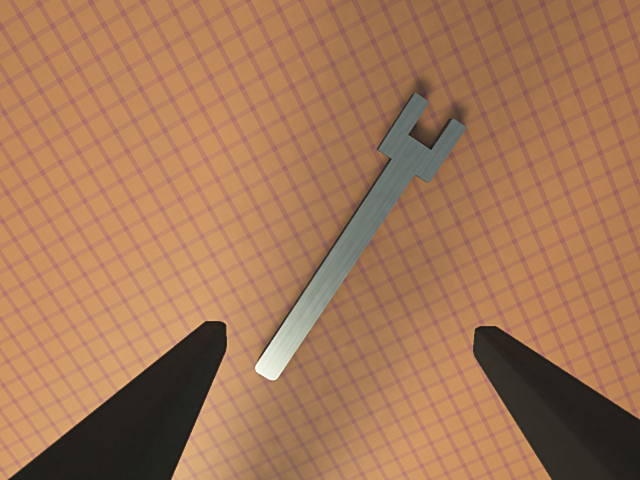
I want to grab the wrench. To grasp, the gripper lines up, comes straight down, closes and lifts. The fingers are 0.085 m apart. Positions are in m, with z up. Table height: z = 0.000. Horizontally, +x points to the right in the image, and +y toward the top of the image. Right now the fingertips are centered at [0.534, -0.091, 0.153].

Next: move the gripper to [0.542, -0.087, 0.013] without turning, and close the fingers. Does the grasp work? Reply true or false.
false

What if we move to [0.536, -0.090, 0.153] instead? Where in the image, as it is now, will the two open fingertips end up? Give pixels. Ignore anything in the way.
[234, 333] and [481, 338]

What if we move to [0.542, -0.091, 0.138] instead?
[258, 319] and [484, 324]
